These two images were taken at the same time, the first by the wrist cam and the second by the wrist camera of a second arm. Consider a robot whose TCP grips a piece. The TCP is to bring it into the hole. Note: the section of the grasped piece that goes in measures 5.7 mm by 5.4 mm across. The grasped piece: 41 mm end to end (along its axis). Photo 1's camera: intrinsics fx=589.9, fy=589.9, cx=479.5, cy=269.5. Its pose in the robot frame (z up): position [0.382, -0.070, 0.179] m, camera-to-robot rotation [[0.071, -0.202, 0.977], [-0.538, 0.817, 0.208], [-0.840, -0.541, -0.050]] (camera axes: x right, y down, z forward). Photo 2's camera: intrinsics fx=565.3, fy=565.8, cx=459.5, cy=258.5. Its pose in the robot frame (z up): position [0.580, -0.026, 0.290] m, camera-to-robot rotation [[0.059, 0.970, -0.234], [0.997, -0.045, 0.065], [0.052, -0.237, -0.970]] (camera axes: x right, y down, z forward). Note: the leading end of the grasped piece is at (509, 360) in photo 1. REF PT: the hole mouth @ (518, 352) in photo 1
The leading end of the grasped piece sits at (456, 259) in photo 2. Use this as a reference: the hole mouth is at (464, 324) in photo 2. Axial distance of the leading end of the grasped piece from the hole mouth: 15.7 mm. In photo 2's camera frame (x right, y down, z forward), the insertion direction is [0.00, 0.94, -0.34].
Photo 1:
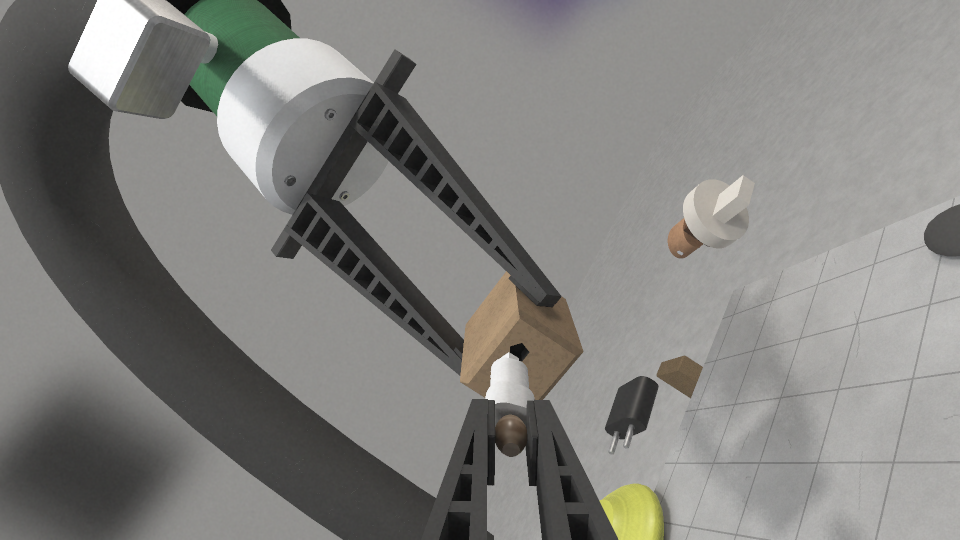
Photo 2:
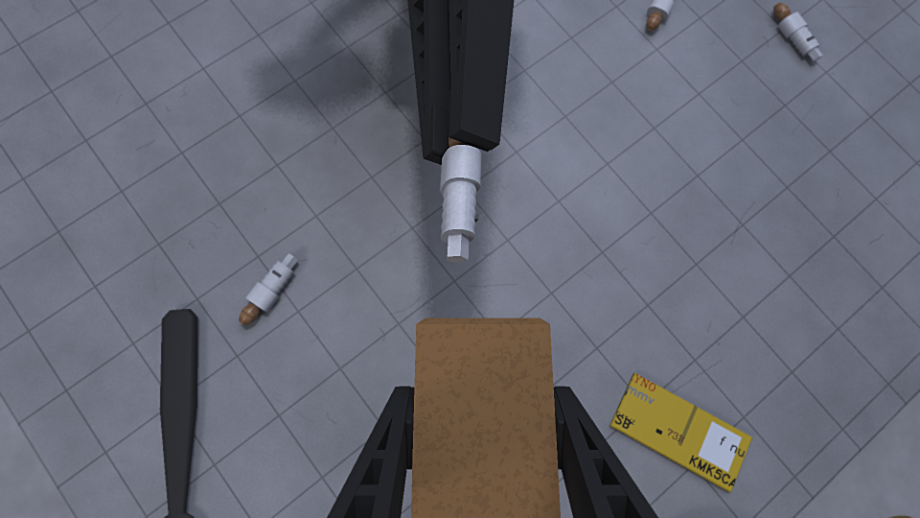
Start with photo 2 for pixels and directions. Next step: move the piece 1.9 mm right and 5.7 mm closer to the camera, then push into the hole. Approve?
Not yet. That move goes the wrong way. Swing the piece's tail end 2.5° left, pivoting on its tip. Turn it 19.2° clockwise, as seen from its tail end. Move the piece 1.9 mm right and 5.7 mm farther from the camera. Then guide it straight in.
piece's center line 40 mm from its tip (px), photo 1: (511, 446)
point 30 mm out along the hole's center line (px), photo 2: (463, 217)
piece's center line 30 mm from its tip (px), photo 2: (461, 157)
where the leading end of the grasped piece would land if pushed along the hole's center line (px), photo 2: (456, 318)
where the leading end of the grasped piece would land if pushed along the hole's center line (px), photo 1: (507, 338)
